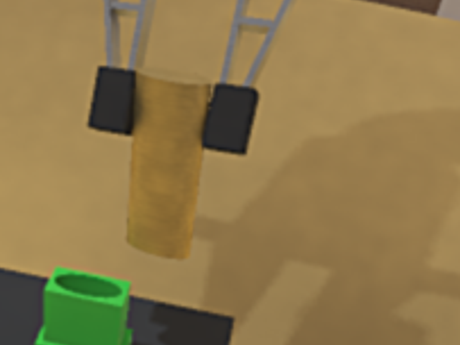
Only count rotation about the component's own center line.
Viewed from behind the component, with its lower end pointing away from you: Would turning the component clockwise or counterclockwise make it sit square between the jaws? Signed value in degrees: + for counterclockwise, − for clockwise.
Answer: +8.7
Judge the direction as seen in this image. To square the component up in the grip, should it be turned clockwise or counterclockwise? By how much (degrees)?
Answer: 8.7° counterclockwise
